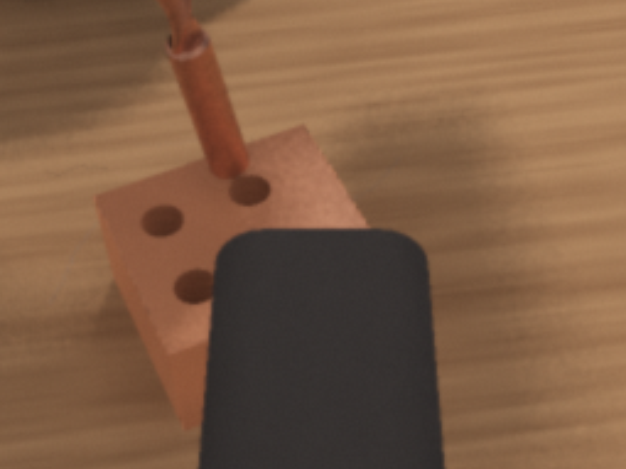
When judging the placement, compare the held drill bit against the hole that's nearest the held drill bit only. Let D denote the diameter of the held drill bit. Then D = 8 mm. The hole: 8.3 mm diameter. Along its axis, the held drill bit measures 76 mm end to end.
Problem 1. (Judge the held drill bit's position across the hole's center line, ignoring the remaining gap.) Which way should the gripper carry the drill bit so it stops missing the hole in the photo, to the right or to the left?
It should carry it to the right.
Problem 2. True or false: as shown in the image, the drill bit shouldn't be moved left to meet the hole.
True
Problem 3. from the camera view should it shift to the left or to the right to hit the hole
to the right
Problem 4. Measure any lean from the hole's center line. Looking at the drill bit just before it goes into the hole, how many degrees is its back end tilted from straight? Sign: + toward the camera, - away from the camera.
+3°
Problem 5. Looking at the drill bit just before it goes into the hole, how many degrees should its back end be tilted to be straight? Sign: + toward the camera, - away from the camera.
-3°
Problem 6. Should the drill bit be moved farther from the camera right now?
No
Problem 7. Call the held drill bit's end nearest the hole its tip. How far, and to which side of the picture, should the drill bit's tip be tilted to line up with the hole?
8° to the left
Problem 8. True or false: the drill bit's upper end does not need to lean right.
false
